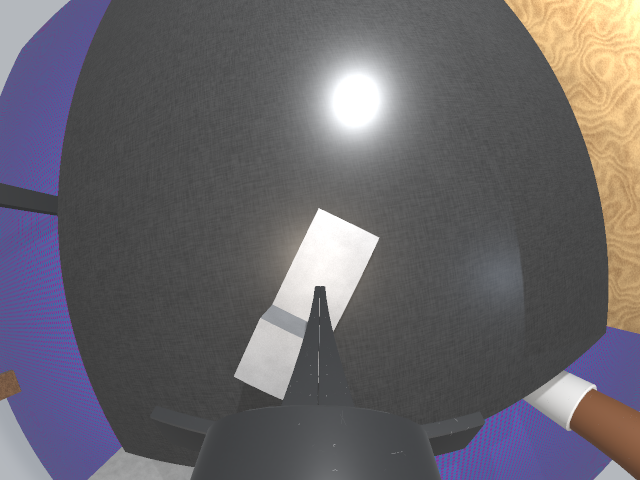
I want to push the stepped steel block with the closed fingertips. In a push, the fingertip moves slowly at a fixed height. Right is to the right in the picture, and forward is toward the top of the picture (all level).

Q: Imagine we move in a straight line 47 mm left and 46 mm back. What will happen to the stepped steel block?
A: It slides, and turns counterclockwise by about 20° (seen from above).
